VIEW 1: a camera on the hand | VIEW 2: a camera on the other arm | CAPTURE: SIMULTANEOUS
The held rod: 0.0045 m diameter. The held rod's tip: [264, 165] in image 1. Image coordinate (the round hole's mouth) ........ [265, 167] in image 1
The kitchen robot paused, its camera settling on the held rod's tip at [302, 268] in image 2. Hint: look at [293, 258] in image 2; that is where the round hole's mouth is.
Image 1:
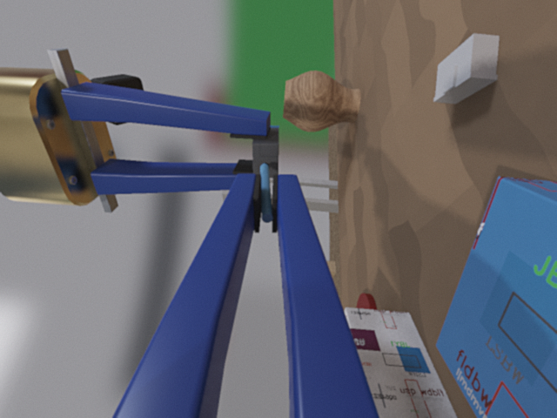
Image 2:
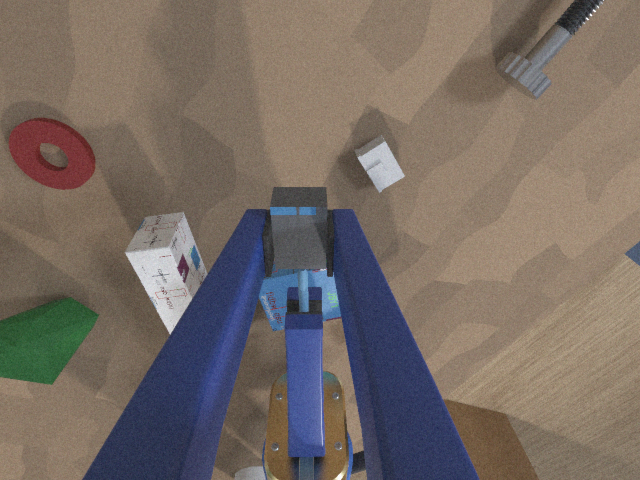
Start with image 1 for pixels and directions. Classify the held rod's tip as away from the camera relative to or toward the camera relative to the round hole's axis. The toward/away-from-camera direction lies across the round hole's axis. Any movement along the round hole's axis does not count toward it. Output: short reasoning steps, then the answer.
Image 1: leading end at [264, 165], round hole at [265, 167]
Image 2: leading end at [302, 268], round hole at [293, 258]
Let g be the gap along the axis, d the offset away from image 1's camera, and s the offset to the right in image 1
s ≈ -0.7 mm
In image 1 it looks -0.7 mm out along the axis: 0.44 g + 0.9 d = -0.7
In image 2 it looks 4.7 mm out along the axis: 0.76 g + 0.02 d - 0.65 s = 4.7
Solving: g = 5.7 mm, d = -3.6 mm
Answer: toward

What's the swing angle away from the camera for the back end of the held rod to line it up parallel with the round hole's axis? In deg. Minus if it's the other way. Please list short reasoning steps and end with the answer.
If it were straight, the held rod would be seen about 26° from end-on
It's seen about 25° from end-on
Its back end leans 26 - 25 = 1° toward the camera, so its leading end points away from the camera
Answer: +1

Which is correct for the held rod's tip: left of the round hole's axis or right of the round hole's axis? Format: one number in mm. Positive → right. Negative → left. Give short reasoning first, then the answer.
Leading end at [264, 165], round hole at [265, 167]
Gap along the axis ≈ 5.8 mm
Pushed straight in, it lands at [264, 161]
Its miss has a component of 1.2 px left
Scale that way ≈ 1.8 px/mm
Offset = 1.2 / 1.8 = 0.7 mm
Answer: -0.7

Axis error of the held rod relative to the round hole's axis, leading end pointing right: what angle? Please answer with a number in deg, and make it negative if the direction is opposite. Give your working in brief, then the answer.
Leading end at [264, 165]
30 mm back along its center line: [265, 193]
If it were straight, that would be at [261, 194]
The difference has a component of 4.4 px right
At about 2.19 px/mm, that's 4.4 / 2.19 = 2.0 mm
Its back end leans asin(2.0 / 30) = 4° that way, so its leading end points left
Answer: -4
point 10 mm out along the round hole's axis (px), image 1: [264, 175]
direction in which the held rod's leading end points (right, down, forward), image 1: [-0.06, -0.55, 0.84]
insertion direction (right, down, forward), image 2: [0.01, -0.79, -0.62]
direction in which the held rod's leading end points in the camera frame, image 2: [0.00, -0.74, -0.67]
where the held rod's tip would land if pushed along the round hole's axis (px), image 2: [302, 258]

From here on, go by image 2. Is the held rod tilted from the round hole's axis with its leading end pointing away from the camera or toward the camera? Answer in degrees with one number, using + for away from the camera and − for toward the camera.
-4

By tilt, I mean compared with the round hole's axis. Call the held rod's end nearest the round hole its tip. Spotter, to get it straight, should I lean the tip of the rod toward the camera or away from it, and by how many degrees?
Away from the camera, 4°
